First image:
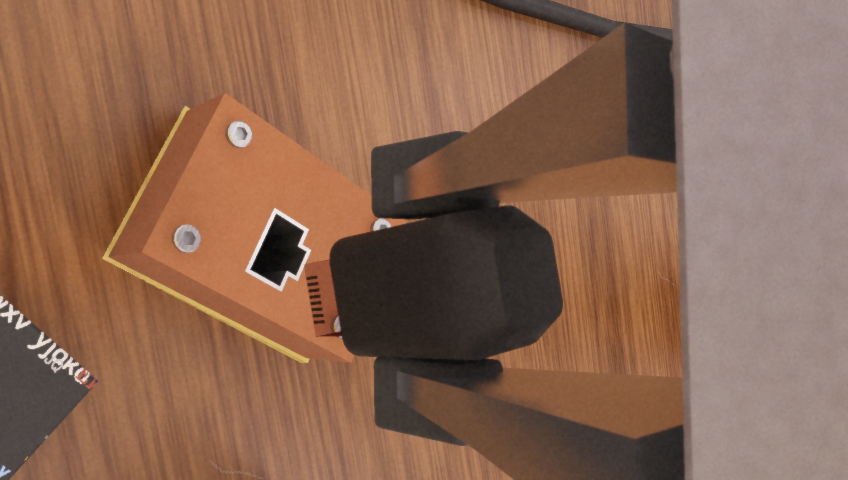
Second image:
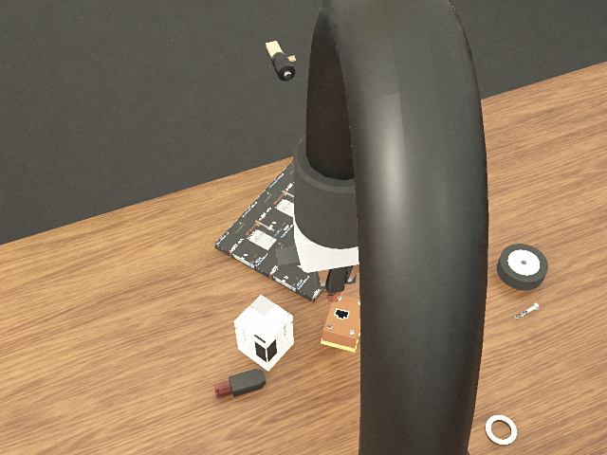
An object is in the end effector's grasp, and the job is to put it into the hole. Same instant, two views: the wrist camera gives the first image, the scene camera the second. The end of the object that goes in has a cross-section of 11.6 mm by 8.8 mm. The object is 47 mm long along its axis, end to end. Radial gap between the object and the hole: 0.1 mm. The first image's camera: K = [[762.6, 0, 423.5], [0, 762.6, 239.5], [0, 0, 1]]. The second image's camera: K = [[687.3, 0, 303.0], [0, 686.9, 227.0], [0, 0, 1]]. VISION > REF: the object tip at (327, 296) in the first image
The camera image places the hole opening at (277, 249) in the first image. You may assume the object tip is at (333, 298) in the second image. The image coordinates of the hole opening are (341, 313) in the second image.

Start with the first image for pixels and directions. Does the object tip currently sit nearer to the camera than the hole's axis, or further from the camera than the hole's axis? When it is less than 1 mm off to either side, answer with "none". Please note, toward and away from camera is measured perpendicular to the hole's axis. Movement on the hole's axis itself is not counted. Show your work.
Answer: The first image: tip at (327, 296), hole at (277, 249)
The second image: tip at (333, 298), hole at (341, 313)
Let g be the gap along the axis, d the offset away from the first image's camera, and s the offset downward in the first image
s ≈ 8.6 mm
In the first image it looks 6.9 mm out along the axis: 0.49 g + 0.87 d - 0.05 s = 6.9
In the second image it looks 13.5 mm out along the axis: 0.59 g - 0.76 d - 0.27 s = 13.5
Solving: g = 21.8 mm, d = -3.9 mm
Answer: Nearer

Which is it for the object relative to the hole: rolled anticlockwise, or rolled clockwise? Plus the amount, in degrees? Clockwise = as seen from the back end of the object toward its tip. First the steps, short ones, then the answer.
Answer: Across its tip, its midline runs from (321, 261) to (333, 332)
Matched to the hole, that would run from (340, 264) to (313, 330)
So it's rolled about 36° anticlockwise
Answer: Anticlockwise, 36 deg

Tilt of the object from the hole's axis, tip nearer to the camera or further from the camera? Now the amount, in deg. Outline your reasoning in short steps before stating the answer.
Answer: If it were straight, the object would be seen about 33° from end-on
It's seen about 28° from end-on
Its back end leans 33 - 28 = 5° nearer to the camera, so its tip points further from the camera
Answer: Further, 5 deg

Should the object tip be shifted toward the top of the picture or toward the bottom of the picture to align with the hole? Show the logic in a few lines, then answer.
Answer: Tip at (327, 296), hole at (277, 249)
Gap along the axis ≈ 21.9 mm
Pushed straight in, it lands at (261, 297)
Its miss has a component of 46.9 px toward the bottom of the picture
Scale that way ≈ 5.43 px/mm
Offset = 46.9 / 5.43 = 8.6 mm
Answer: Up

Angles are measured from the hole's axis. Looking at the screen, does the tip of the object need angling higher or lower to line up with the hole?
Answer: Higher

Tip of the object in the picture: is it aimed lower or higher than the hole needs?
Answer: lower

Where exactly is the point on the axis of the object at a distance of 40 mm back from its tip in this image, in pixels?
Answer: (487, 280)

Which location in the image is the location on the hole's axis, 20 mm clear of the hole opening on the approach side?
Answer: (337, 243)

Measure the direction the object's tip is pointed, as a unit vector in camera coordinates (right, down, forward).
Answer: [-0.58, 0.11, 0.81]

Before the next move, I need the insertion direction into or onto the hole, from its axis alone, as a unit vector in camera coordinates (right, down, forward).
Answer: [-0.64, 0.06, 0.76]

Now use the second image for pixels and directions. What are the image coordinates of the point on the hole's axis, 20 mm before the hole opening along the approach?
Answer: (342, 301)

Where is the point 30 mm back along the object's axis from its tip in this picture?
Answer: (335, 276)

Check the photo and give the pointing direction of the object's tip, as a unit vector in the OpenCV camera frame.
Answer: [-0.04, 0.74, 0.67]

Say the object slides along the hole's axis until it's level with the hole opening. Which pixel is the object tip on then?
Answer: (332, 311)
